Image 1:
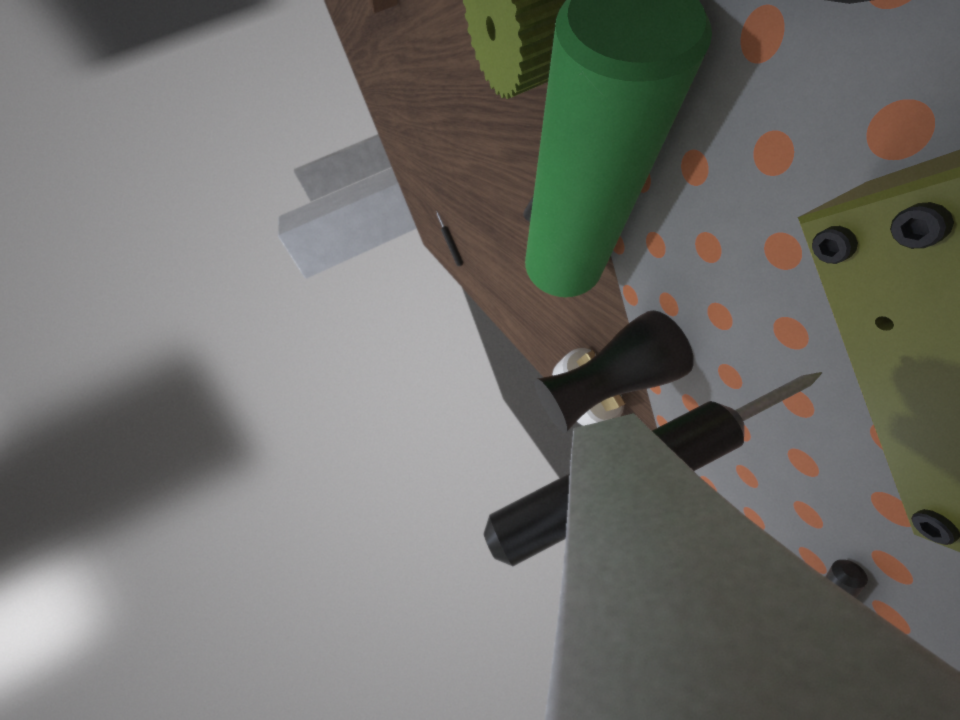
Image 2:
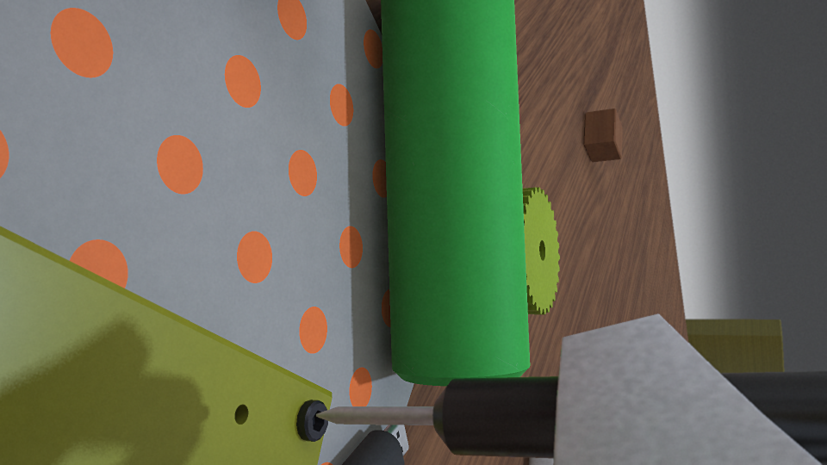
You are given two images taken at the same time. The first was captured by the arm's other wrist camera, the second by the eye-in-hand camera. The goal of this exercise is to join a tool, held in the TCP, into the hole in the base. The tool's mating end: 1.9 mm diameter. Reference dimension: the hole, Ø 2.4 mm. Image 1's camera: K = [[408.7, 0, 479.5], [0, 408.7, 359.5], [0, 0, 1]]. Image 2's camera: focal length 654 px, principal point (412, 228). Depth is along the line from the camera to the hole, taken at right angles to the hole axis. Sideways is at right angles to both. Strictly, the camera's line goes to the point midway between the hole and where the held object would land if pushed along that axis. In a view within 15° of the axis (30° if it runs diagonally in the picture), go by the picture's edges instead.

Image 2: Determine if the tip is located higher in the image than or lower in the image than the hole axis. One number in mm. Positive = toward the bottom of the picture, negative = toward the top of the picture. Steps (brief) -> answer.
Tip at (316, 415), hole at (241, 414)
Gap along the axis ≈ 12.6 mm
Pushed straight in, it lands at (232, 407)
Its miss has a component of 6.1 px toward the top of the picture
Scale that way ≈ 8.54 px/mm
Offset = 6.1 / 8.54 = 0.7 mm
Answer: -0.7
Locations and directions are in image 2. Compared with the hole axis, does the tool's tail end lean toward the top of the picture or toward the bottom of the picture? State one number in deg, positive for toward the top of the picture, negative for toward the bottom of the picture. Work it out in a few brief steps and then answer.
Tip at (316, 415)
30 mm back along its center line: (585, 417)
If it were straight, that would be at (584, 439)
The difference has a component of 22.9 px toward the top of the picture
At about 11.3 px/mm, that's 22.9 / 11.3 = 2.0 mm
Its tail end leans asin(2.0 / 30) = 4° that way, so its tip points toward the bottom of the picture
Answer: 4
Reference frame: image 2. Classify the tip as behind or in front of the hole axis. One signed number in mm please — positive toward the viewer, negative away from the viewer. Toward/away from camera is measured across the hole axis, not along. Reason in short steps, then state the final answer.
Image 2: tip at (316, 415), hole at (241, 414)
Image 1: tip at (821, 372), hole at (884, 323)
Let g be the gap along the axis, d the offset away from image 2's camera, and s the offset downward in image 2
s ≈ -0.7 mm
In image 2 it looks 8.2 mm out along the axis: 0.75 g + 0.66 d = 8.2
In image 1 it looks 1.5 mm across the axis (down is positive): -0.94 d + 0.34 s = 1.5
Solving: g = 12.6 mm, d = -1.8 mm
Answer: 1.8
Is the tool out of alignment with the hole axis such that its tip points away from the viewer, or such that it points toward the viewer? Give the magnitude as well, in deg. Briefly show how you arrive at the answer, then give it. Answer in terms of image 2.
Tip at (316, 415)
30 mm back along its center line: (585, 417)
If it were straight, that would be at (584, 439)
The difference has a component of 1.6 px away from the viewer
At about 2.64 px/mm, that's 1.6 / 2.64 = 0.6 mm
Its tail end leans asin(0.6 / 30) = 1° that way, so its tip points toward the viewer
Answer: 1° toward
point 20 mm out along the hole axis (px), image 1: (780, 383)
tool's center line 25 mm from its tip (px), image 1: (676, 448)
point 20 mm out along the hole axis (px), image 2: (380, 428)
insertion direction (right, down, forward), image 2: [-0.88, 0.06, 0.47]
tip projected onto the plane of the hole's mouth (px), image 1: (885, 335)
